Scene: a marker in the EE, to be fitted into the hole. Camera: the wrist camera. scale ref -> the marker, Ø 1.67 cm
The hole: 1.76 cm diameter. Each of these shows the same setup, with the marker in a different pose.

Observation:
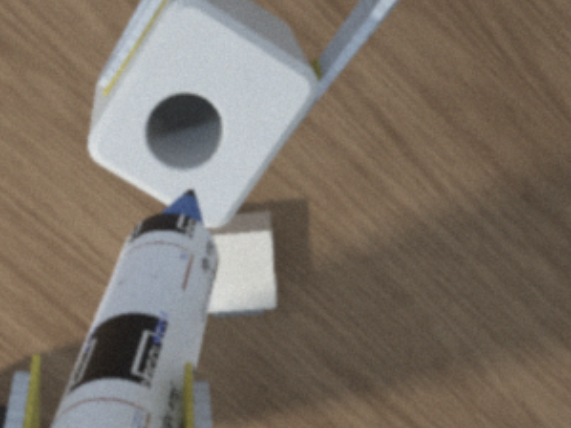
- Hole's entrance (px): (184, 132)
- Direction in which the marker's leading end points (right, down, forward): [0.18, -0.47, 0.86]

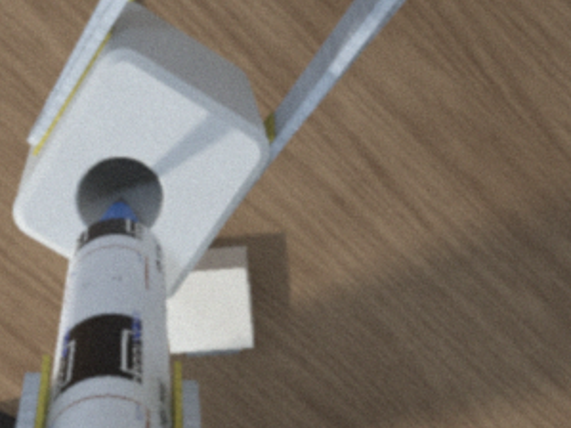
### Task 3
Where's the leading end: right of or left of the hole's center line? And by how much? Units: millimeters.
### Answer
0.0 mm
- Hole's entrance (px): (120, 199)
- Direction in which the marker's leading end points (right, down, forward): [0.05, -0.45, 0.89]

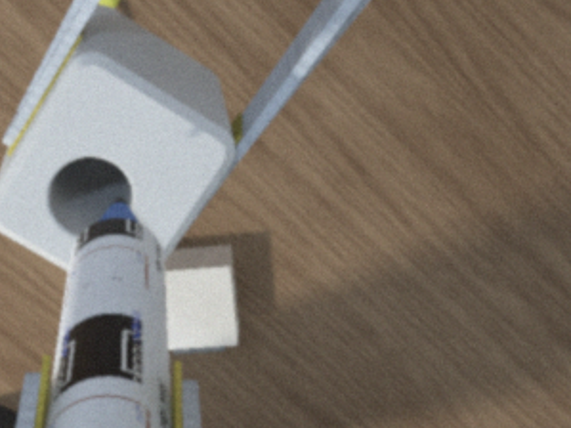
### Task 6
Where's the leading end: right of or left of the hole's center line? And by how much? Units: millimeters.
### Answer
Right, 6.1 mm
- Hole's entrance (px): (90, 198)
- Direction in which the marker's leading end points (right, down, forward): [0.05, -0.45, 0.89]
